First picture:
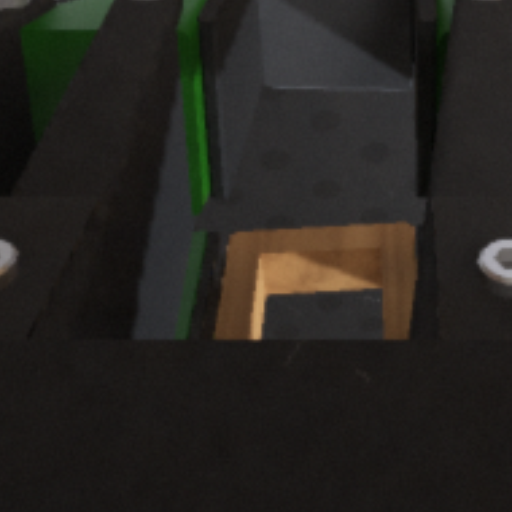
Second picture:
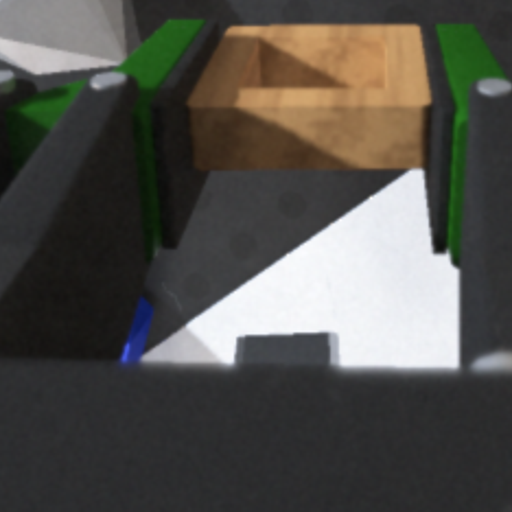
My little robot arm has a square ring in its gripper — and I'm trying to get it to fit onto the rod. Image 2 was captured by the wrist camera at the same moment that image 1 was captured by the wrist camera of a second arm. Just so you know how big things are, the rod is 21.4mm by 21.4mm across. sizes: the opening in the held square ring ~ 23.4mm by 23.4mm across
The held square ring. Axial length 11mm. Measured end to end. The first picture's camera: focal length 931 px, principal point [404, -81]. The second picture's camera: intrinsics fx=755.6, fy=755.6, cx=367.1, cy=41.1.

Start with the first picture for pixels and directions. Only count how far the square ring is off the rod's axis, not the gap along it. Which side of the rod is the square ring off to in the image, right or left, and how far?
Left, 6.9 mm
